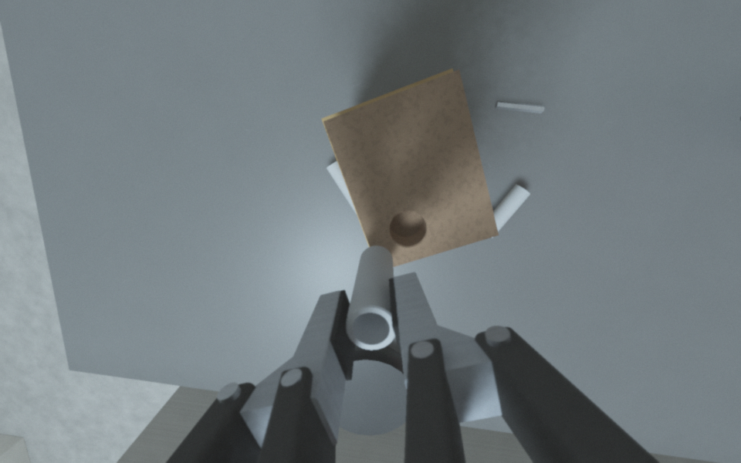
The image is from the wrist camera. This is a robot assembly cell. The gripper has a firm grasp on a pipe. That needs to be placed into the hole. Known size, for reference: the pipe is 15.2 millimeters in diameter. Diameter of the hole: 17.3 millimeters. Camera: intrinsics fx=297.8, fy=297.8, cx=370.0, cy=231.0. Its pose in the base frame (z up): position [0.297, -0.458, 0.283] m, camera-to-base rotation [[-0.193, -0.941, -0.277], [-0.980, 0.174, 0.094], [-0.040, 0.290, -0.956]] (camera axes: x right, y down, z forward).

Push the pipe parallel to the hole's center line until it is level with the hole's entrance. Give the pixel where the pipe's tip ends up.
[376, 255]

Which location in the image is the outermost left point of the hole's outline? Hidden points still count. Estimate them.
[389, 230]

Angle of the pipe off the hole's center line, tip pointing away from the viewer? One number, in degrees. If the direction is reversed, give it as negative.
0

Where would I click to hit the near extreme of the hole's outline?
[406, 211]

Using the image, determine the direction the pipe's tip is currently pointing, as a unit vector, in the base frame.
[0.00, -0.01, -1.00]

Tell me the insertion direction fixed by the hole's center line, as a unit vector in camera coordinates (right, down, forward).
[0.04, -0.29, 0.96]

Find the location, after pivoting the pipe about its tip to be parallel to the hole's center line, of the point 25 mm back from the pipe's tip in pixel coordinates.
[375, 286]

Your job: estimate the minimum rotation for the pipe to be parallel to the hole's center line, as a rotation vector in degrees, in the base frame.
[1, 0, 0]

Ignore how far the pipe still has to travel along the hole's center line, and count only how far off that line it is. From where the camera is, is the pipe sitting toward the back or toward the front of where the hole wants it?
back

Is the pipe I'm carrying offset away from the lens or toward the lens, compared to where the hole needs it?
It's offset away from the lens.

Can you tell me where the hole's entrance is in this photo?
[408, 229]

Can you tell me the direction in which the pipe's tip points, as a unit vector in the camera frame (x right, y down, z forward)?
[0.05, -0.29, 0.96]

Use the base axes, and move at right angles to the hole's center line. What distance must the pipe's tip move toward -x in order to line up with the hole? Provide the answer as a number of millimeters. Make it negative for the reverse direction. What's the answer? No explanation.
-10.1

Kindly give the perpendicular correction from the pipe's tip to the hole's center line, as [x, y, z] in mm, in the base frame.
[10.1, -16.8, 0.0]

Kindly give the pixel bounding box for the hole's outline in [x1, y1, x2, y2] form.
[389, 211, 426, 246]

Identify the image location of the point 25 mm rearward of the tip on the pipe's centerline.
[374, 287]

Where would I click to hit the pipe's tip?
[376, 261]

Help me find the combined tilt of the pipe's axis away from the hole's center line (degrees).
1°
